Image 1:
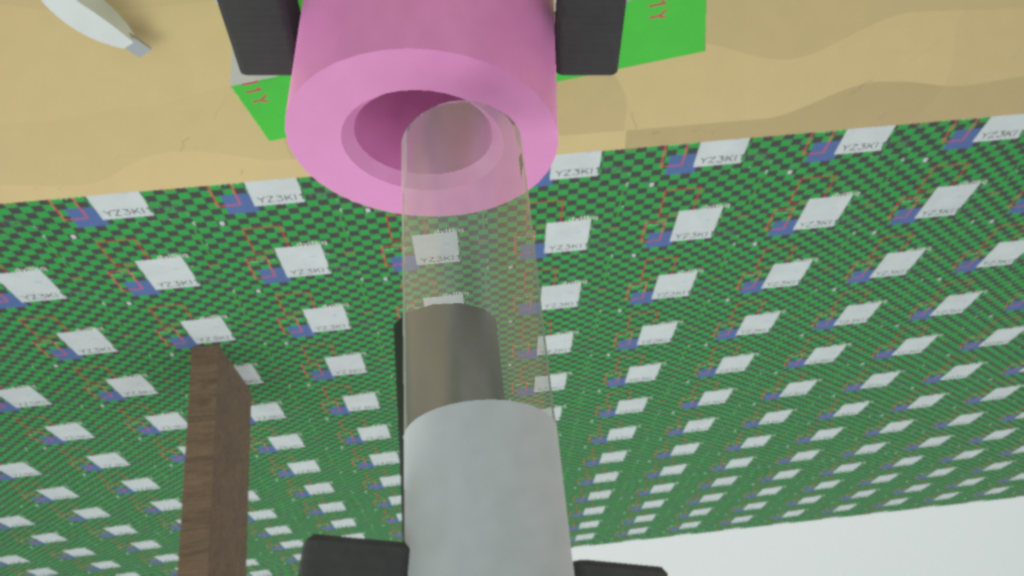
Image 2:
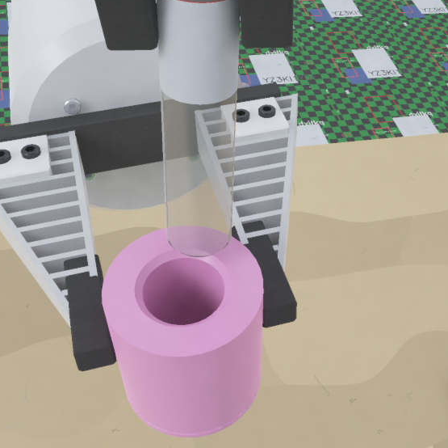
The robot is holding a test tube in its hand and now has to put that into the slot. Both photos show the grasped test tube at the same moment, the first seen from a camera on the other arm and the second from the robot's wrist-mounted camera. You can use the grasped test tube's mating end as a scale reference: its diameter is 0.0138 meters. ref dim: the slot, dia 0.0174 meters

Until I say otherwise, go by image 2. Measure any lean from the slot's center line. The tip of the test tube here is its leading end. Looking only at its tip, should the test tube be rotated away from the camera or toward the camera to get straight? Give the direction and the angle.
Away from the camera, 8°
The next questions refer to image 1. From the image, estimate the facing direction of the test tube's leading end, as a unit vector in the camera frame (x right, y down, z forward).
[-0.08, -0.82, 0.57]
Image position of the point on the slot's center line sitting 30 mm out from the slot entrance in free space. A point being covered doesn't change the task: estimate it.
(410, 365)
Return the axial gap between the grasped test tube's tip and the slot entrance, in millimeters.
5.4
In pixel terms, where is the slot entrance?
(423, 143)
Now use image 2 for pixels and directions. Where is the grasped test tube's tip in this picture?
(199, 237)
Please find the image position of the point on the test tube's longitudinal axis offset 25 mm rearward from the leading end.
(199, 139)
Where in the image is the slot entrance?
(183, 286)
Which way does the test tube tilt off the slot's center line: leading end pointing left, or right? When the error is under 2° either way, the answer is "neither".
Left
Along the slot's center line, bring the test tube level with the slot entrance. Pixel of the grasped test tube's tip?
(200, 253)
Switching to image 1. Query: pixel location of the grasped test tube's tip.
(461, 141)
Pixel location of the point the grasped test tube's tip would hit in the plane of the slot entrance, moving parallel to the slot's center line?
(462, 103)
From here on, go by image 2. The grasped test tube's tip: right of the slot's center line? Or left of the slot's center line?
Right
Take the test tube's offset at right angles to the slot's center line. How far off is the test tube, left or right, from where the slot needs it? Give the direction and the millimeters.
4.3 mm right
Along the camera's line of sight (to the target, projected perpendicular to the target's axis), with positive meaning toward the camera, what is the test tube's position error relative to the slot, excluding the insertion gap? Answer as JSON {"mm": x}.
{"mm": -8.4}
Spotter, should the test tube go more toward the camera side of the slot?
Yes
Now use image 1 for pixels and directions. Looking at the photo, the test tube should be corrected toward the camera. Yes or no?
No
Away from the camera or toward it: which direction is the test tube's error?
Toward the camera.
